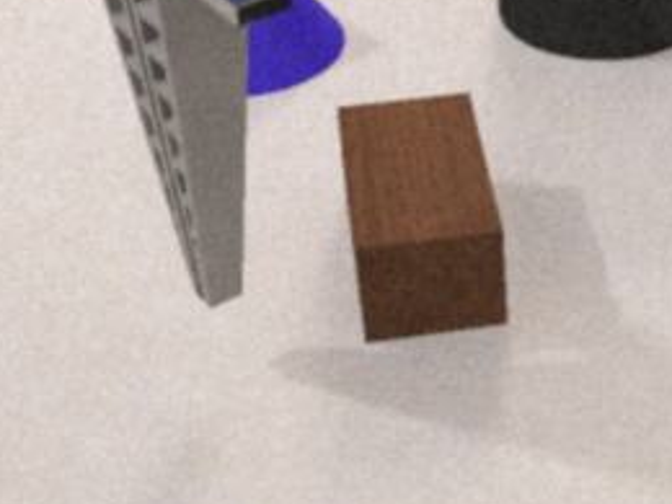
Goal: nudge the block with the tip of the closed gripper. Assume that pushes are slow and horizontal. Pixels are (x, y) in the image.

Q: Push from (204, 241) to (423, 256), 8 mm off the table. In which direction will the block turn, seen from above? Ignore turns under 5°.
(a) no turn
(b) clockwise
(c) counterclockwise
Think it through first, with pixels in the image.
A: In the image, it goes mostly right.
The center of mass is at (419, 212). Projected to the push's height, it's at (421, 235).
The push's line passes below the center of mass.
Pushing right, below the center of mass, turns it counterclockwise.
Answer: c
